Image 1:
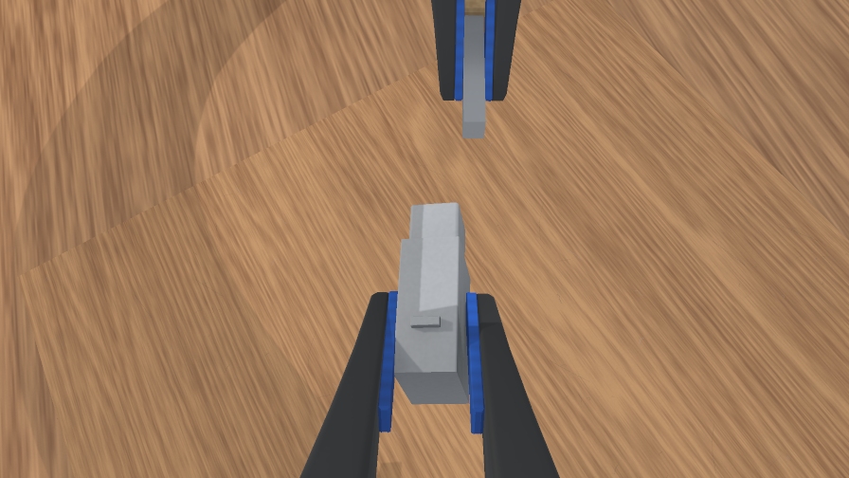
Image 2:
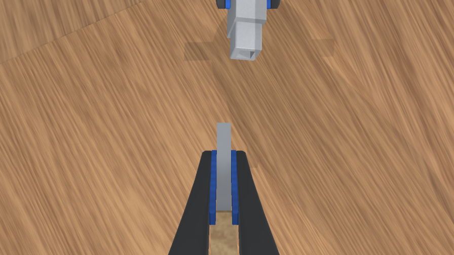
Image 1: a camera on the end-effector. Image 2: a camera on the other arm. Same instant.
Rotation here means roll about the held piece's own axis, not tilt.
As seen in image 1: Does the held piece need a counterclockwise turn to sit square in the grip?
no

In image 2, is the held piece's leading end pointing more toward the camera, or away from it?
toward

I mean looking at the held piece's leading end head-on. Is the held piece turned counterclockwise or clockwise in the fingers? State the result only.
clockwise
